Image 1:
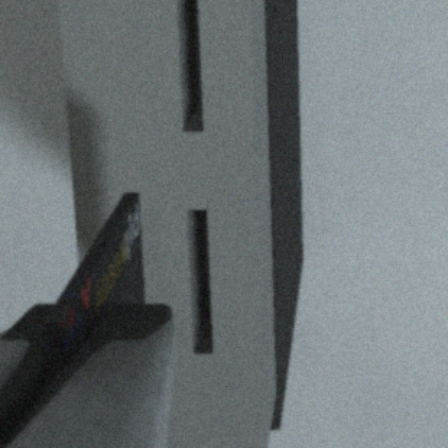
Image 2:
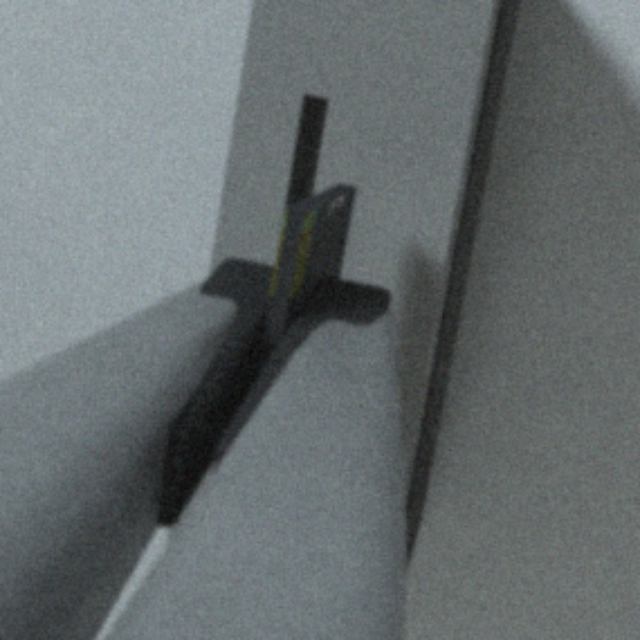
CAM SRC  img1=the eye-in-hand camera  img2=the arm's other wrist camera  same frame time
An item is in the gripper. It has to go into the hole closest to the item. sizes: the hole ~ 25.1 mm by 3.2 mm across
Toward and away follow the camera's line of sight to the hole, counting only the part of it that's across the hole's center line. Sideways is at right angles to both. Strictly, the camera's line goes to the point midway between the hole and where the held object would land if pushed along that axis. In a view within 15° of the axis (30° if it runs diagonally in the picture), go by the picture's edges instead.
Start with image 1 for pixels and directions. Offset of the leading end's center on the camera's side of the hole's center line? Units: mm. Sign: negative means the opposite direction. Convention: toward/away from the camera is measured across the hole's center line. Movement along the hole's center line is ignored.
+4.7
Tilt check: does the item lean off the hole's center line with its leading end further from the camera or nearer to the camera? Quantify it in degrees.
1° nearer
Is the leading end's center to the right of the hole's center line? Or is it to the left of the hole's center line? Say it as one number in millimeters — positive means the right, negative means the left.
-9.8
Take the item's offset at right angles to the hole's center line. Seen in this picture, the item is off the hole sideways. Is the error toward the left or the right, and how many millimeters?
Toward the left, 9.8 mm
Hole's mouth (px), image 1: (200, 282)
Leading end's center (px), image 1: (136, 267)
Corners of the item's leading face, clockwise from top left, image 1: (125, 191), (139, 191), (147, 341), (133, 341)
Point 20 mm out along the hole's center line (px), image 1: (172, 359)
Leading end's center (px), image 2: (330, 283)
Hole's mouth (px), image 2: (299, 194)
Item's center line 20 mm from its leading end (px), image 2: (298, 313)
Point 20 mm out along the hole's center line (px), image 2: (265, 213)
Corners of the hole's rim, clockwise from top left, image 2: (303, 93), (329, 98), (295, 293), (270, 289)
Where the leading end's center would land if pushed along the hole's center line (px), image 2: (343, 269)
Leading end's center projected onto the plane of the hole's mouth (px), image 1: (153, 234)
